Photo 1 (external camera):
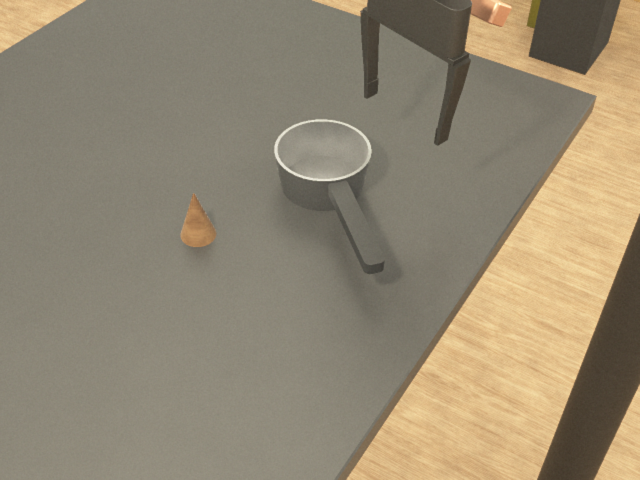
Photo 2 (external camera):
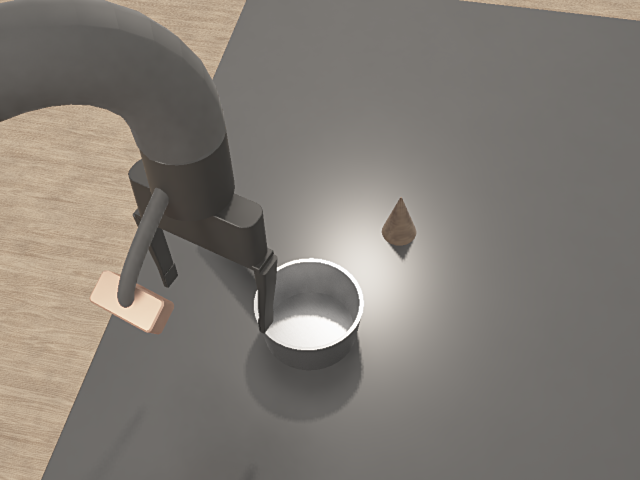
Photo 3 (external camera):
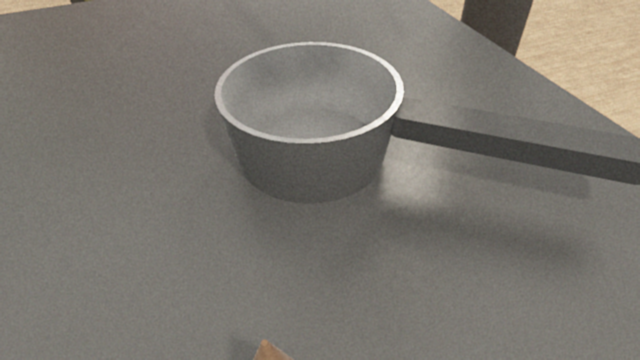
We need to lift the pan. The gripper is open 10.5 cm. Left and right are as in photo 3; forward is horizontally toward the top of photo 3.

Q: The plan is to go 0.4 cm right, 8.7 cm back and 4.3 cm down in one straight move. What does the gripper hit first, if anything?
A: Nothing
